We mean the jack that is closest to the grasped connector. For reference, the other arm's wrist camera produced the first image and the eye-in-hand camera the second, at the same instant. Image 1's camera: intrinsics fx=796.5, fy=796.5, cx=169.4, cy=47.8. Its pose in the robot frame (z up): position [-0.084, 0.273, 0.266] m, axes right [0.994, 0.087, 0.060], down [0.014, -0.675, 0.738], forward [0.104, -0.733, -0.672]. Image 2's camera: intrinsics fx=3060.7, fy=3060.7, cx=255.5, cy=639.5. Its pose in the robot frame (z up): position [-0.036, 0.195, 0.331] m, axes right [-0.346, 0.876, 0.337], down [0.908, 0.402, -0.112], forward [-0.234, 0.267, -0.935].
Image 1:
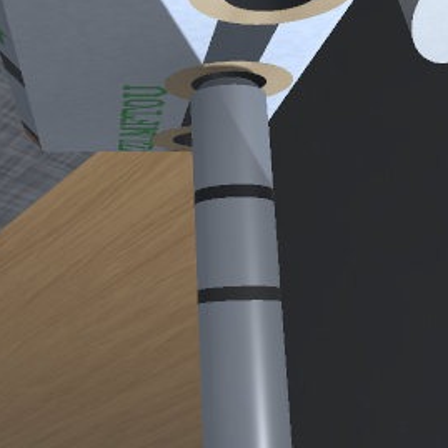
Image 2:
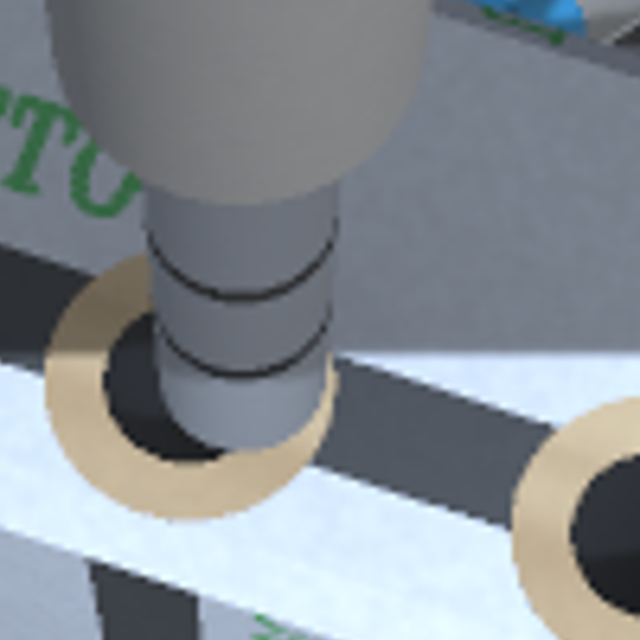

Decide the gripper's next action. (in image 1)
Shift the grasped connector 2.1 mm away from the camera. Then push it straight in.
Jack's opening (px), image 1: [228, 83]
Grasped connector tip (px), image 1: [227, 85]
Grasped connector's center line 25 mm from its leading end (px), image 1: [245, 411]
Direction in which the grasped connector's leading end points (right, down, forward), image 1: [-0.02, -0.93, 0.36]
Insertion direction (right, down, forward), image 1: [-0.02, -0.93, 0.36]
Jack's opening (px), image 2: [189, 381]
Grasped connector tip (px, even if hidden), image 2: [243, 379]
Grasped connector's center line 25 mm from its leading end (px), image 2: [240, 102]
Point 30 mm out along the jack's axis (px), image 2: [167, 35]
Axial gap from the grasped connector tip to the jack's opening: 0.9 mm
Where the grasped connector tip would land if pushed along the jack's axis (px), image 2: [243, 387]
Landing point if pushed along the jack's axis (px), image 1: [227, 75]
